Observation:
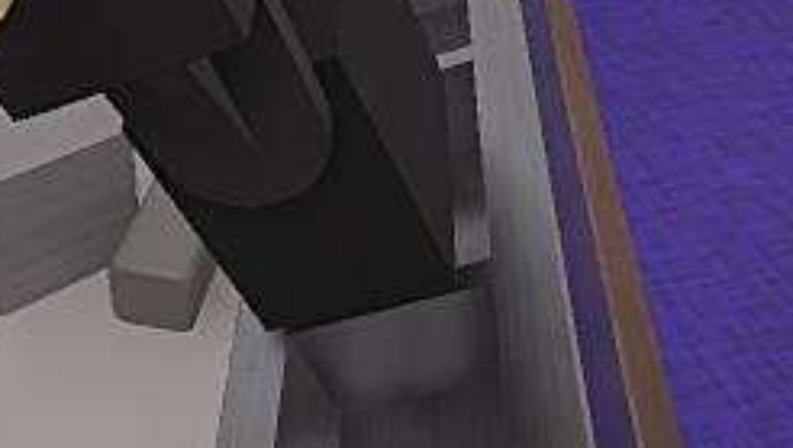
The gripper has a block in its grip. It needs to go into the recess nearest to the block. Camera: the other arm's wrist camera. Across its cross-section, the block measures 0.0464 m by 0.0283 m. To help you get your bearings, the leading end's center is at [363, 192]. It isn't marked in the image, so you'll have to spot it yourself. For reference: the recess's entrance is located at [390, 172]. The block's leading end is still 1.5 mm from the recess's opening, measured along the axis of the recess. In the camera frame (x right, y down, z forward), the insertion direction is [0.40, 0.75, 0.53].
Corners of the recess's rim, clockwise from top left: [316, 109], [473, 59], [491, 258], [291, 309]
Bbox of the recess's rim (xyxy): [291, 59, 491, 309]
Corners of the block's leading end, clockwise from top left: [293, 125], [444, 76], [457, 282], [266, 331]
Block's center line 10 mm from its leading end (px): [337, 146]
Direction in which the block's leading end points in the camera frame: [0.40, 0.74, 0.55]
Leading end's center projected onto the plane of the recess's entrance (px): [367, 199]

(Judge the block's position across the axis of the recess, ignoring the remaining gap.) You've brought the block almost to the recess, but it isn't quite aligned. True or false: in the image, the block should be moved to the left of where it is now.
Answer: False

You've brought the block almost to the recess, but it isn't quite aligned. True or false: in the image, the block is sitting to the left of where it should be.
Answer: True

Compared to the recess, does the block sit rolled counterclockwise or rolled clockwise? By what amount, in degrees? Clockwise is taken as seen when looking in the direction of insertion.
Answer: 0°

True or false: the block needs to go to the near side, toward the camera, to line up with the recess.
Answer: False

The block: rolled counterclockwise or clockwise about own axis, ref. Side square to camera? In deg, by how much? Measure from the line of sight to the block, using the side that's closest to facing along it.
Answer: Clockwise, 21°
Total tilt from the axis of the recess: 1°
